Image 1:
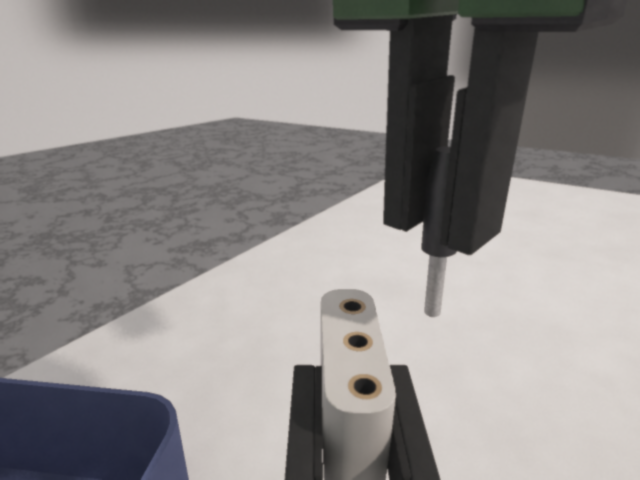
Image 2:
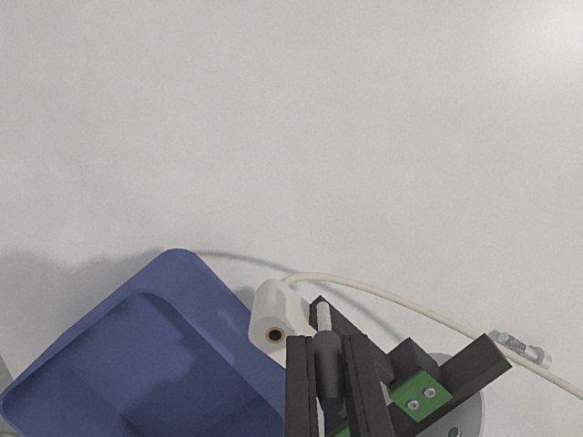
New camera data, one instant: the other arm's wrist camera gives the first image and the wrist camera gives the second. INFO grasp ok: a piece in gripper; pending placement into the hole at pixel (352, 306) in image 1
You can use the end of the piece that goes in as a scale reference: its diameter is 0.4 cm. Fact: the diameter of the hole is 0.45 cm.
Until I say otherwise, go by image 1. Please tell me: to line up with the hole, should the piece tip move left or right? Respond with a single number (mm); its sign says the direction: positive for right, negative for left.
-19.5
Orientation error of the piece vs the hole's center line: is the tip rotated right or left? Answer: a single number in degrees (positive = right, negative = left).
2
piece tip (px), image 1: [432, 314]
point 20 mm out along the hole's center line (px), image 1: [355, 234]
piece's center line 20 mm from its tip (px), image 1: [439, 240]
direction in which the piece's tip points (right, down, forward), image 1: [0.03, 0.89, 0.45]
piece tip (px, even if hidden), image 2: [322, 305]
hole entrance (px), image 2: [275, 335]
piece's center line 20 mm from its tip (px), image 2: [326, 346]
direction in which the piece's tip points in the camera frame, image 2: [0.03, -0.36, 0.93]
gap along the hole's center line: 0.2 mm
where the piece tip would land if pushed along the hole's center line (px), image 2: [322, 305]
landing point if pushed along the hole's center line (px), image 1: [432, 314]
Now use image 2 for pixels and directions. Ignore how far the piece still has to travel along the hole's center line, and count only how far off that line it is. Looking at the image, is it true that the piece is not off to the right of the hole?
No
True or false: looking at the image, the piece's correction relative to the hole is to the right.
False
